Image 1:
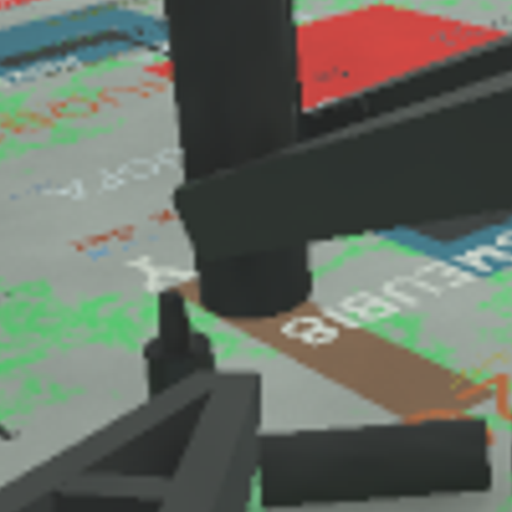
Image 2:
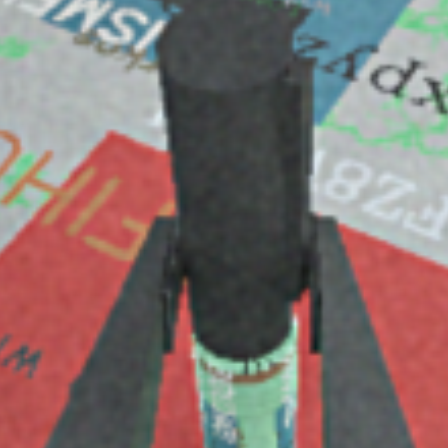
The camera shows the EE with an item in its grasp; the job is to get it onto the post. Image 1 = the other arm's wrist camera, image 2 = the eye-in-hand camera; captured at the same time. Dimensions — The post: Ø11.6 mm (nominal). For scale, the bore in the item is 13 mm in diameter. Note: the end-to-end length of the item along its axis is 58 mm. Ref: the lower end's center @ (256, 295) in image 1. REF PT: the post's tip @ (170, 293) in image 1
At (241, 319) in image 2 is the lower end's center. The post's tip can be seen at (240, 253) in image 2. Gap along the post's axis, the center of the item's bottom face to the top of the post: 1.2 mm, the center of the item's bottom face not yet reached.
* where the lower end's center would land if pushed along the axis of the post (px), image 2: (242, 323)
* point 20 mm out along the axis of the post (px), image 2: (236, 172)
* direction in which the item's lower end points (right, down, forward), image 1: [0.06, 0.92, 0.38]
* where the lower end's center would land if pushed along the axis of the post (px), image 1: (257, 302)
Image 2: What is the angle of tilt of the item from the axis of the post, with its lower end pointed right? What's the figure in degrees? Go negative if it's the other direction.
0
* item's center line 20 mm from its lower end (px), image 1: (242, 167)
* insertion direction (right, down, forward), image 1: [0.06, 0.93, 0.37]
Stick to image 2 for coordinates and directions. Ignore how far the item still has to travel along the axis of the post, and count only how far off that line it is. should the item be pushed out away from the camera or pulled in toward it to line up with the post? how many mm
pushed out away from the camera, 14.5 mm
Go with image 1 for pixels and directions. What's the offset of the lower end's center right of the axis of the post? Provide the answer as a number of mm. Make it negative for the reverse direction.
12.7
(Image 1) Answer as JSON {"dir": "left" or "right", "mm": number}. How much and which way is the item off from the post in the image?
{"dir": "right", "mm": 12.7}
